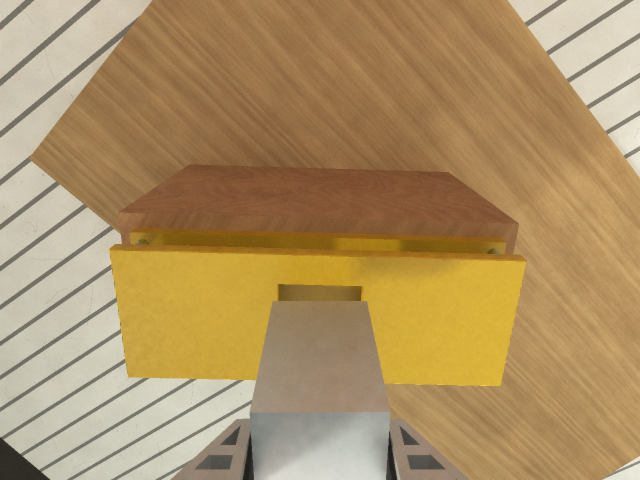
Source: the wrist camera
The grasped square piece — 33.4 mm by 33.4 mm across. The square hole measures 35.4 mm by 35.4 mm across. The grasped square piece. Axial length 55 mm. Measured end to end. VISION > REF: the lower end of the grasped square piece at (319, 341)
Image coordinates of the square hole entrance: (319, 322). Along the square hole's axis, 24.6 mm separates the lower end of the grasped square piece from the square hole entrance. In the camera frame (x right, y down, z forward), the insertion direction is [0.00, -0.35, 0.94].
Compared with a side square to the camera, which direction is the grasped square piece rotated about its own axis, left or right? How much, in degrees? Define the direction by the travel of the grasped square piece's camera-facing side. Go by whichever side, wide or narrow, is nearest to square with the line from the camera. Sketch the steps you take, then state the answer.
Across its tip, its midline runs from (274, 341) to (365, 341)
Square to the camera, that would run from (274, 341) to (365, 341)
So it's rolled about 0°
Final answer: 0°

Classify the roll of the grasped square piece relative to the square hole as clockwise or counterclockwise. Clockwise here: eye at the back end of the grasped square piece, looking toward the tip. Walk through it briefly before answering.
Across its tip, its midline runs from (274, 341) to (365, 341)
Matched to the square hole, that would run from (274, 340) to (365, 342)
So it's rolled about 2° counterclockwise
Final answer: Counterclockwise

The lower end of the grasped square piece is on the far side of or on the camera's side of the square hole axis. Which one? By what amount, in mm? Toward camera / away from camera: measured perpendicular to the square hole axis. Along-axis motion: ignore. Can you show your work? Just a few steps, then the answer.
Tip at (319, 341), square hole at (319, 322)
Gap along the axis ≈ 24.6 mm
Pushed straight in, it lands at (319, 308)
Its miss has a component of 14.3 px towards the camera
Scale that way ≈ 2.08 px/mm
Offset = 14.3 / 2.08 = 6.9 mm
Final answer: 6.9 mm to the camera's side
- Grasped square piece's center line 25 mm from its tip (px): (319, 386)
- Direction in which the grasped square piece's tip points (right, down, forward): [0.00, -0.35, 0.94]
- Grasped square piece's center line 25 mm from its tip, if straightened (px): (319, 386)
